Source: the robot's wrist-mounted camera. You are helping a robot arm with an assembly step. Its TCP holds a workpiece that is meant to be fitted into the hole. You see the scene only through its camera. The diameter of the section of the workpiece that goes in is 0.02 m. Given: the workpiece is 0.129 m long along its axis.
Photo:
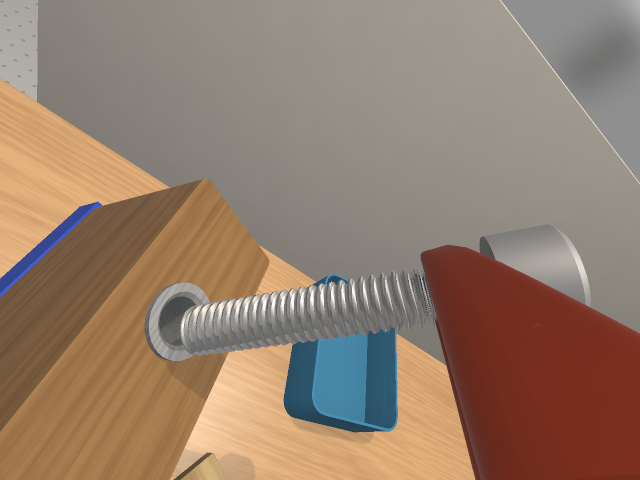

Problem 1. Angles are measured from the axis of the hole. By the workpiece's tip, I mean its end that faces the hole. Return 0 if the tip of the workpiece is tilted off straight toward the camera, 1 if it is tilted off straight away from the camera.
0
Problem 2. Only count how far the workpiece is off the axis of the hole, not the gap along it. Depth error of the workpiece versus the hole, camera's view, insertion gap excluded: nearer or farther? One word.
nearer
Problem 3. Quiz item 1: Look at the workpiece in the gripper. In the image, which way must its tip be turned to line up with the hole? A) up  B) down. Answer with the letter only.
A
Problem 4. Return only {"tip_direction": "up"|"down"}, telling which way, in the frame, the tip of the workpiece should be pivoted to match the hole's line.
{"tip_direction": "up"}
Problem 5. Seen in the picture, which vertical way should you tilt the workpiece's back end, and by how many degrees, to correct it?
Down, 8°
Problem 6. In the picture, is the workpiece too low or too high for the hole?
It's too low in the picture.
